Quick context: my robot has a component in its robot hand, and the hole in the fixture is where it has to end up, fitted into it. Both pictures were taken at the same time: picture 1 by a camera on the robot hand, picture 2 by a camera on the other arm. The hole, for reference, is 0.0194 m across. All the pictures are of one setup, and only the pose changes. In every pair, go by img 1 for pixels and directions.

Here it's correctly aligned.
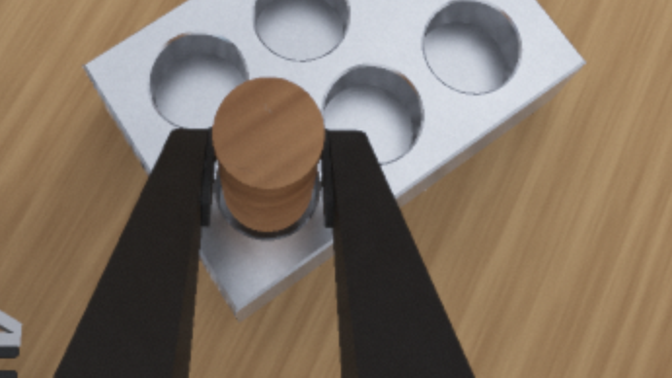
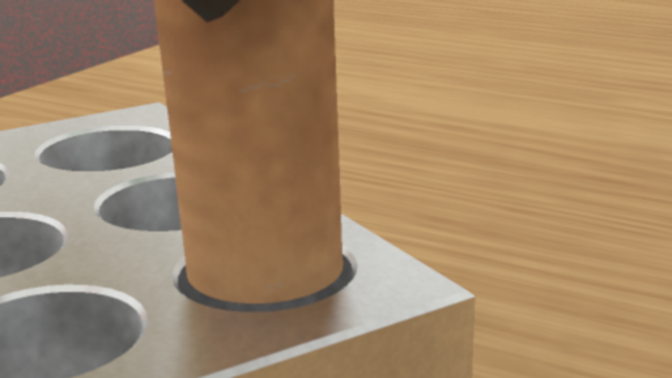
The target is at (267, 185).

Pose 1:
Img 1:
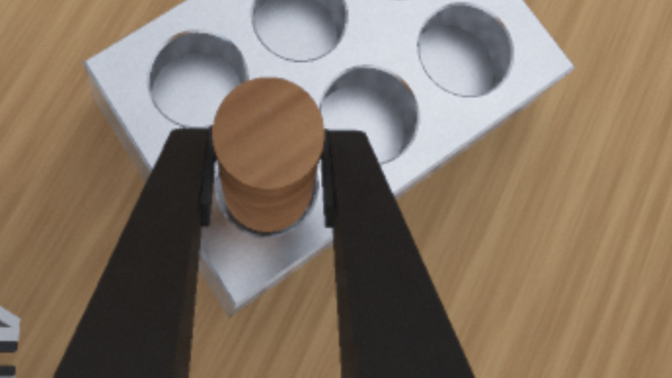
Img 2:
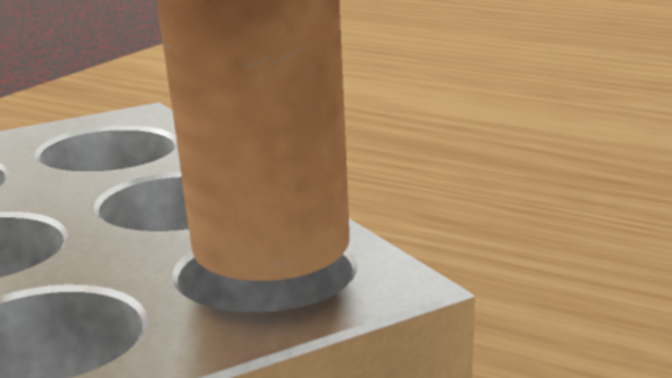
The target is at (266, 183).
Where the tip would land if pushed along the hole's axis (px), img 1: (266, 188)
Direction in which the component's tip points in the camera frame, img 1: [-0.02, 0.41, 0.91]

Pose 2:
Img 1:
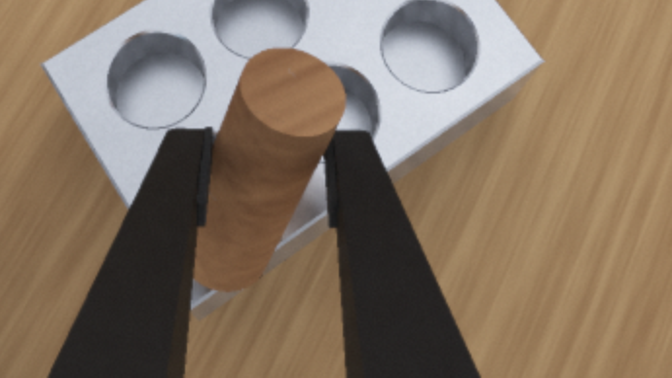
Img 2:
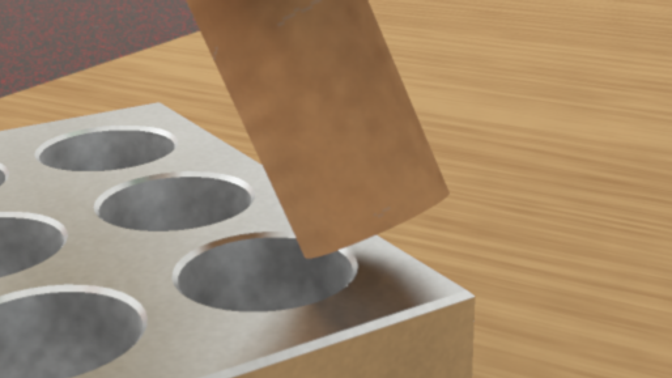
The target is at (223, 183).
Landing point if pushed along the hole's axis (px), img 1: (223, 251)
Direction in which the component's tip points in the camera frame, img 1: [-0.27, 0.72, 0.64]
